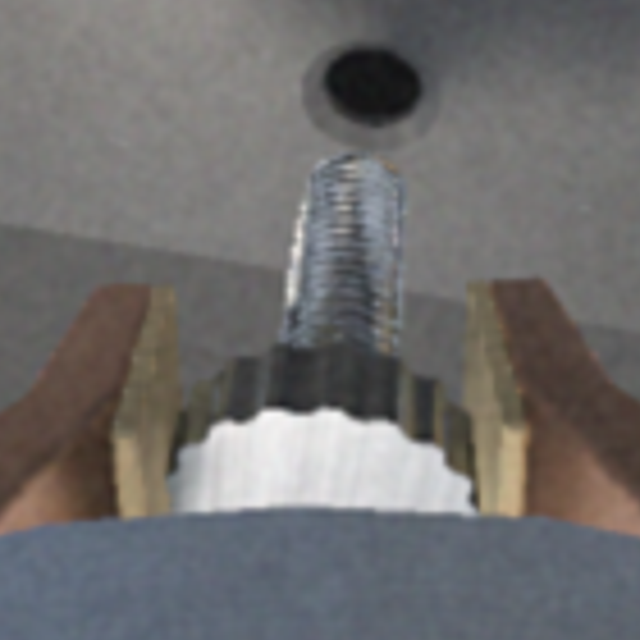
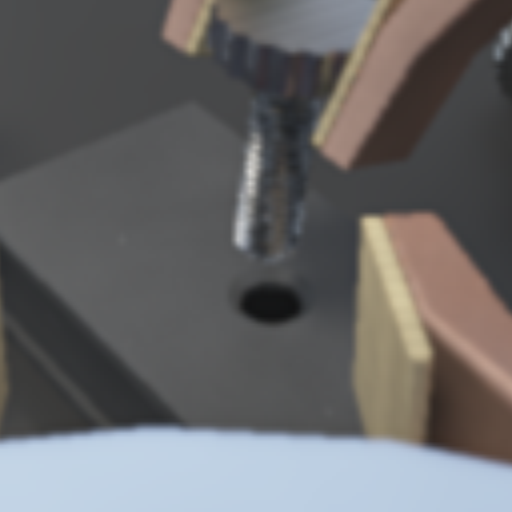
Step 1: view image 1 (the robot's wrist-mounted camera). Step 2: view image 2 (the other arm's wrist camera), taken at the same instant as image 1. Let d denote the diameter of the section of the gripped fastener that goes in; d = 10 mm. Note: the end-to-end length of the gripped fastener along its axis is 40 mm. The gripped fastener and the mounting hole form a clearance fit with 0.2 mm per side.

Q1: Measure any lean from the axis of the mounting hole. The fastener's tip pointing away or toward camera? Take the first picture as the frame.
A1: away

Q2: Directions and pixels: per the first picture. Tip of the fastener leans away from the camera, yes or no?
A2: Yes

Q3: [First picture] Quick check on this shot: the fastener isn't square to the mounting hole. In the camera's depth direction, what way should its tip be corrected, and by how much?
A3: Toward the camera, 4°

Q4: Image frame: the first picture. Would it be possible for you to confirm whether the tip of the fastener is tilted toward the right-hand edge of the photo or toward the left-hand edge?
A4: It is tilted toward the left-hand edge.

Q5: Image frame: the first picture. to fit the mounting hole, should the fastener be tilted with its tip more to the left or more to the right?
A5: right

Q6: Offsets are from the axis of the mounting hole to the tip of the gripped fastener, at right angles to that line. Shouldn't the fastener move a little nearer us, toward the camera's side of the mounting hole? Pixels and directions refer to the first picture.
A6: Yes

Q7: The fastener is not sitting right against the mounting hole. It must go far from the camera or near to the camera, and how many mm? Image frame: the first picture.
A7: Near to the camera, by 1.8 mm.

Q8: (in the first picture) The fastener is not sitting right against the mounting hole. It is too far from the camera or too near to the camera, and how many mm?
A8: Too far from the camera, by 1.8 mm.
